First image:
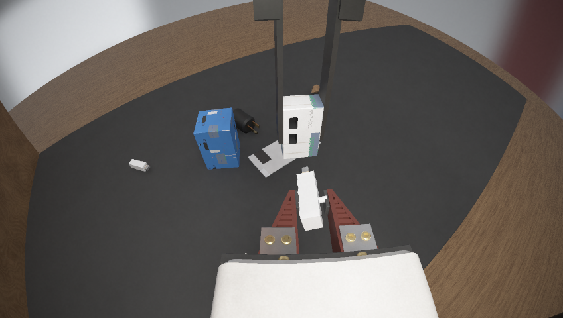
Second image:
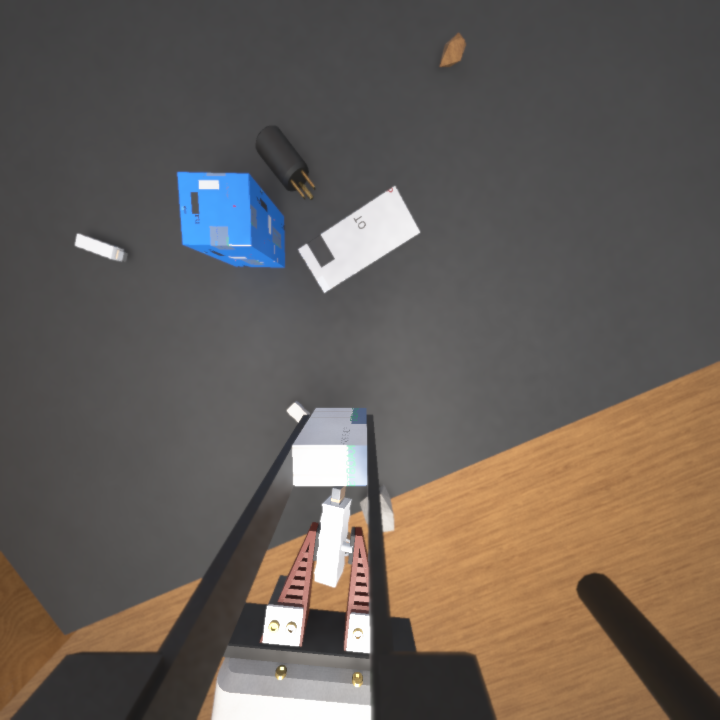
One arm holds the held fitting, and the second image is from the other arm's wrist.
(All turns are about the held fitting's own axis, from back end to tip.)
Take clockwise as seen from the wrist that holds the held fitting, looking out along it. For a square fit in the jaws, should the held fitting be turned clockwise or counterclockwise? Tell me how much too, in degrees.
clockwise, 15.7 degrees
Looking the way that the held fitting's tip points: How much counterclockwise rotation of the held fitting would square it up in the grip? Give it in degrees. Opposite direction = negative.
-15.7
